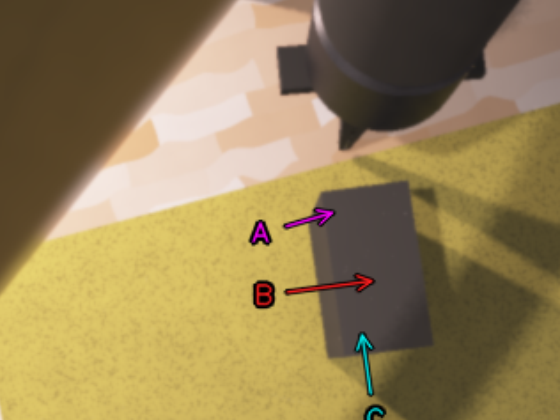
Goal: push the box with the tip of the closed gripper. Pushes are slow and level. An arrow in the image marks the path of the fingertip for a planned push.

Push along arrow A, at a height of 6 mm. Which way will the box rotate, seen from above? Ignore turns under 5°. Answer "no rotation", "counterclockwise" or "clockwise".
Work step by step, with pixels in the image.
The push goes from (285, 226) to (331, 213).
In the image, it goes mostly right.
The center of mass is at (364, 277). Projected to the push's height, it's at (355, 283).
The push's line passes above the center of mass.
Pushing right, above the center of mass, turns it clockwise.
Answer: clockwise
